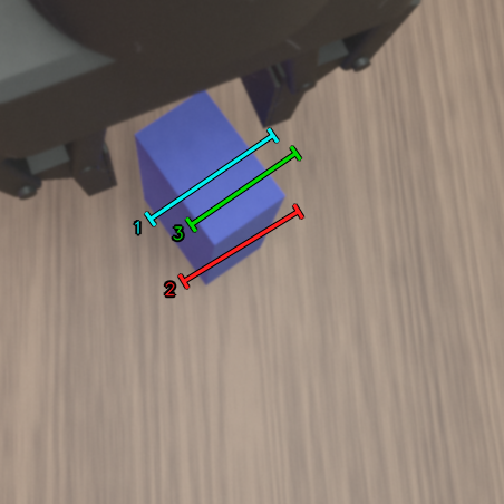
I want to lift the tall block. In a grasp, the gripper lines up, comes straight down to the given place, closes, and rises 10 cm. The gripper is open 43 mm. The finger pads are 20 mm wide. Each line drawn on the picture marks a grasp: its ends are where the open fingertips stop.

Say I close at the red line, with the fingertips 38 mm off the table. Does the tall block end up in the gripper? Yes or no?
Yes
